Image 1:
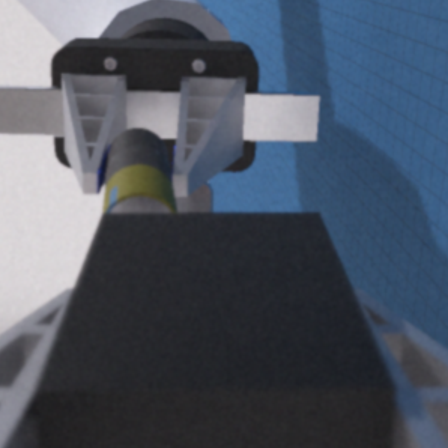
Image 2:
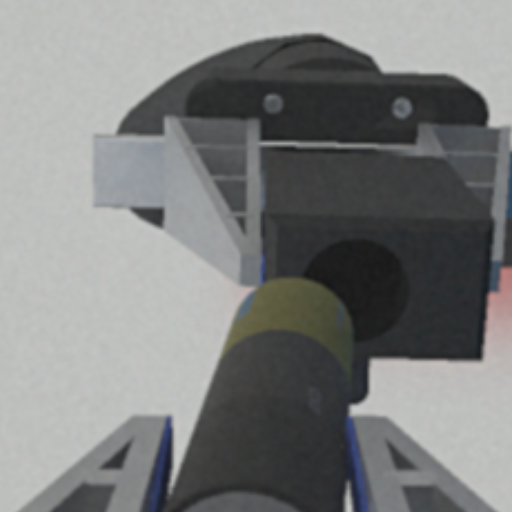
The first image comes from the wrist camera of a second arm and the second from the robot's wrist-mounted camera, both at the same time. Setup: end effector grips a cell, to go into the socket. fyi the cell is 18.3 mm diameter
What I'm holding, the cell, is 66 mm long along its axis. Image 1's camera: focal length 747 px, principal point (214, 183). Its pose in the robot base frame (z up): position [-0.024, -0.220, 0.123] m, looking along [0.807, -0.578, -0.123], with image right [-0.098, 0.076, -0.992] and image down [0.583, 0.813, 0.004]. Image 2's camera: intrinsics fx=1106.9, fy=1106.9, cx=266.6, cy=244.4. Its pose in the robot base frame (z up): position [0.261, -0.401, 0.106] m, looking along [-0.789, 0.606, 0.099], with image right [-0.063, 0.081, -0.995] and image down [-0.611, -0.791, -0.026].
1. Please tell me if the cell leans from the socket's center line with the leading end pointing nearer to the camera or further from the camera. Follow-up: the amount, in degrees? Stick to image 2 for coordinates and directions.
Further, 1 degree
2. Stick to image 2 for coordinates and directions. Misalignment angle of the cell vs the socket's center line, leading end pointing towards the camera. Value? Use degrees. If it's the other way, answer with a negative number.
-1
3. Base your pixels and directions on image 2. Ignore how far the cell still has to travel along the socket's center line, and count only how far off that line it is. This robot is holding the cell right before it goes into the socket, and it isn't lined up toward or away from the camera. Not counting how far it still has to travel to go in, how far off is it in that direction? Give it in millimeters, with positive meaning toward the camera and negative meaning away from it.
+4.2 mm
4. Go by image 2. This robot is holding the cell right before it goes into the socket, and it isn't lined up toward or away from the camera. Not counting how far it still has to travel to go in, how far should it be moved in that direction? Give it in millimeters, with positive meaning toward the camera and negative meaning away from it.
-4.2 mm
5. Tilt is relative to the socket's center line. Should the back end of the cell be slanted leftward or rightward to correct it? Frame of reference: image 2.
It should be slanted rightward.
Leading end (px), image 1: (140, 230)
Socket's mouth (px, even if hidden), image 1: (189, 274)
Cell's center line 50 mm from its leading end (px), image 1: (138, 169)
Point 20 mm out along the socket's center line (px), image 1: (191, 236)
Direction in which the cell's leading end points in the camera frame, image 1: [0.11, 0.30, -0.95]
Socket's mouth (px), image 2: (354, 291)
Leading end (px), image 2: (292, 335)
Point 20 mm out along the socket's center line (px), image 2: (364, 330)
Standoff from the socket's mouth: 28.4 mm
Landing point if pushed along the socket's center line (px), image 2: (288, 278)
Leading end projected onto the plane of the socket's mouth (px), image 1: (128, 284)
